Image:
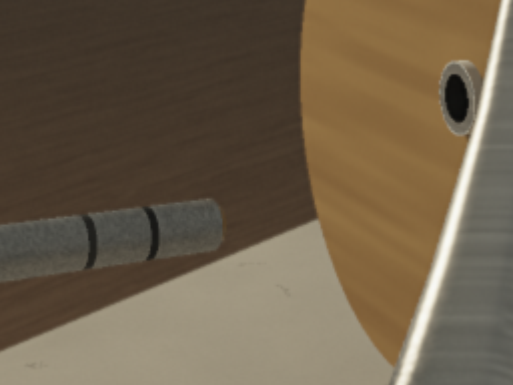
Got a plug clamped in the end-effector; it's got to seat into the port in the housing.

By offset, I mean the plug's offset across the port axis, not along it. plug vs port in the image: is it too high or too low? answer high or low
low
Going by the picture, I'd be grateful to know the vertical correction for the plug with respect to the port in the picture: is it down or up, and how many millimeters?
Up, 11.3 mm
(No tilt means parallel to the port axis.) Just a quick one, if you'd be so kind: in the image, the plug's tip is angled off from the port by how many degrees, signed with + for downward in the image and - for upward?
+2°
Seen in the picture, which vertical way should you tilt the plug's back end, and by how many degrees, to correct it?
Down, 2°
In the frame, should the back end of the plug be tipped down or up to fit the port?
down
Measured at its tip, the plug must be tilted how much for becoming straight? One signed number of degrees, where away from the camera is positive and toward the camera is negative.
-5°
